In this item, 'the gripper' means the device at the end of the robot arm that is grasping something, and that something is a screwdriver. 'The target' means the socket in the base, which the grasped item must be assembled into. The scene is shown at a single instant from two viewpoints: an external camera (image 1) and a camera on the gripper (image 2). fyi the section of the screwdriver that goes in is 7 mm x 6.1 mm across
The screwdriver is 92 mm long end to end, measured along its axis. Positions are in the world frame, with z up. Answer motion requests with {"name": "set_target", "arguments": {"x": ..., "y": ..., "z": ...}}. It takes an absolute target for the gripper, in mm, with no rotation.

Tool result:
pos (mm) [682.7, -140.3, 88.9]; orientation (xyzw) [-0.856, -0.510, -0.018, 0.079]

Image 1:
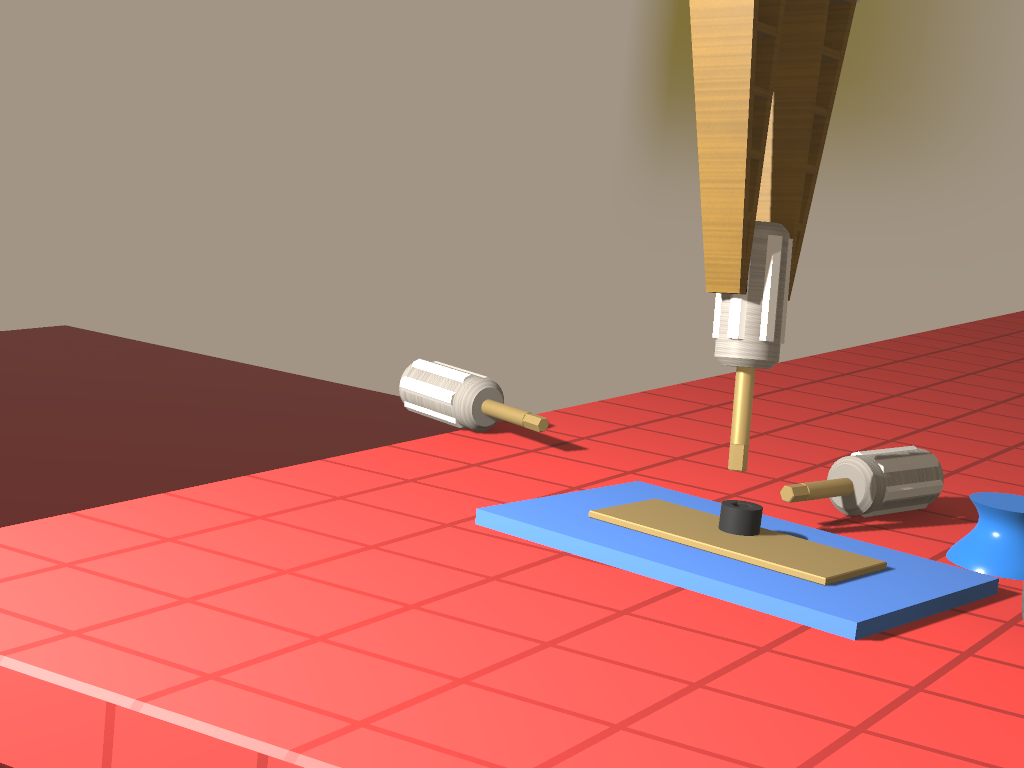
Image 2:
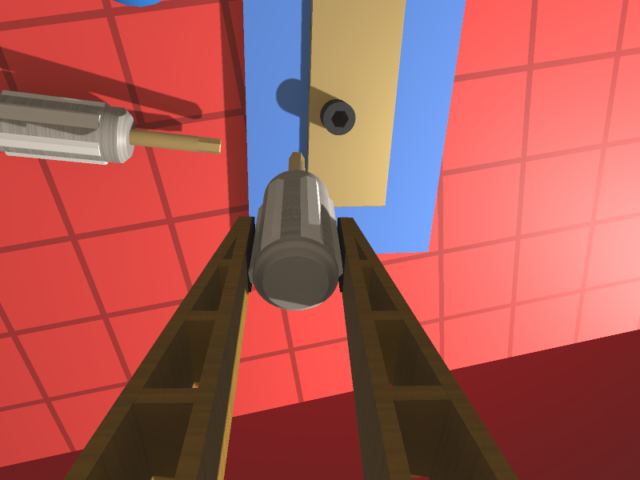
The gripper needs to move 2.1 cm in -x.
{"name": "set_target", "arguments": {"x": 661.7, "y": -140.3, "z": 88.9}}

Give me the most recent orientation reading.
[-0.856, -0.510, -0.018, 0.079]
